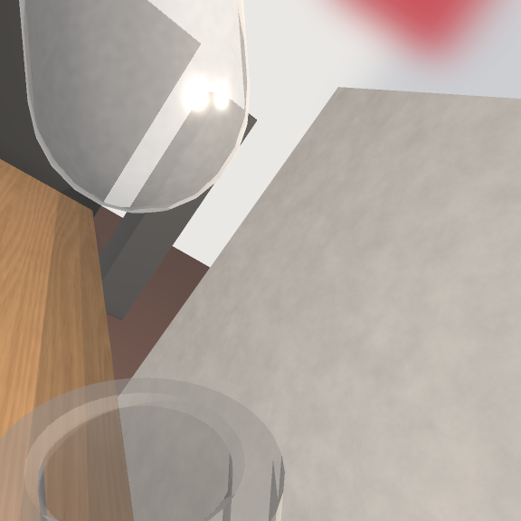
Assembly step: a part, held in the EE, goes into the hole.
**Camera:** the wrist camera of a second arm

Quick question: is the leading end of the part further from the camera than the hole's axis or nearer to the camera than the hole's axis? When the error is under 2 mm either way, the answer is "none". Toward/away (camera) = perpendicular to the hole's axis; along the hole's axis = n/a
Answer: Nearer
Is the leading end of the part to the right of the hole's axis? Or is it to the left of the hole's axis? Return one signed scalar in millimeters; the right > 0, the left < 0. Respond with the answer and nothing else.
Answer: 1.4
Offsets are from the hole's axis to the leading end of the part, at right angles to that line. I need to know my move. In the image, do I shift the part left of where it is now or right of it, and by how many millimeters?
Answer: Left of it, 1.4 mm
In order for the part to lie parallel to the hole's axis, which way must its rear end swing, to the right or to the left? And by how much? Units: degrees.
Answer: Right, 4 deg
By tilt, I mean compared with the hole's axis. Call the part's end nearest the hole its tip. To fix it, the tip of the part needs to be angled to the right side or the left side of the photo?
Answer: It needs to be angled to the left side.
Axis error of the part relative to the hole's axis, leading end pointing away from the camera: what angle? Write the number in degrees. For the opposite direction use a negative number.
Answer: -13
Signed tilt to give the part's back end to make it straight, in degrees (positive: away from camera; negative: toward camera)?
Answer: -13°
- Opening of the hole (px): [137, 450]
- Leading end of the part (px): [149, 210]
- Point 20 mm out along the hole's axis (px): [134, 272]
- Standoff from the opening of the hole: 26.6 mm
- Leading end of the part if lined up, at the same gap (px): [133, 203]
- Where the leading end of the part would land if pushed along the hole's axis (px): [150, 480]
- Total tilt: 14 deg
